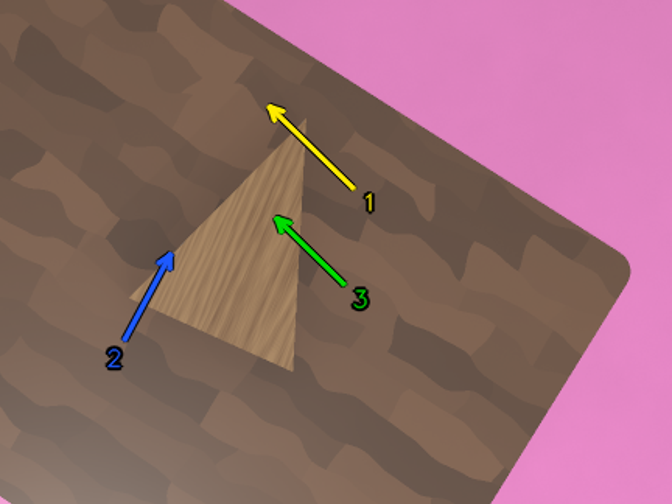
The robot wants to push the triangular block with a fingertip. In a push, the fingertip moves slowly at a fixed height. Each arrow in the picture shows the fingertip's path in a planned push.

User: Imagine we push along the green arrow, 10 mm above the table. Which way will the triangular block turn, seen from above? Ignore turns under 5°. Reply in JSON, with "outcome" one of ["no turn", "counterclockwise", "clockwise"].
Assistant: {"outcome": "counterclockwise"}
